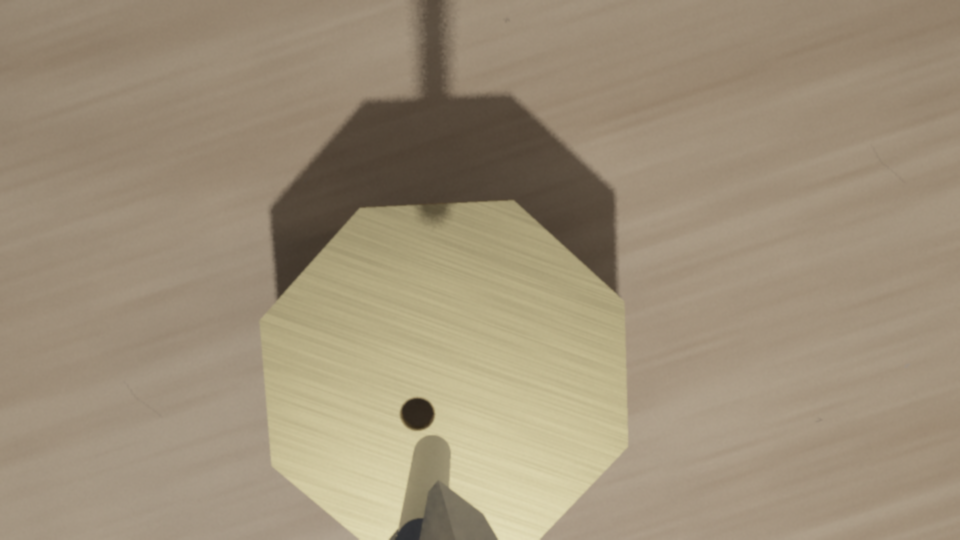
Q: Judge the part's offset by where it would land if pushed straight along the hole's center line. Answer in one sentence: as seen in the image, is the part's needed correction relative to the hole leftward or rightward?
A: Its needed correction is leftward.
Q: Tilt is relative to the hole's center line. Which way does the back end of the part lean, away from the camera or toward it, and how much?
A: Toward the camera, 4.6 degrees.
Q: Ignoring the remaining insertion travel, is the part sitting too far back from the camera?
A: No.
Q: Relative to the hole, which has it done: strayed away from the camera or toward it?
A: toward
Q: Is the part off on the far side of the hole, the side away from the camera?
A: No
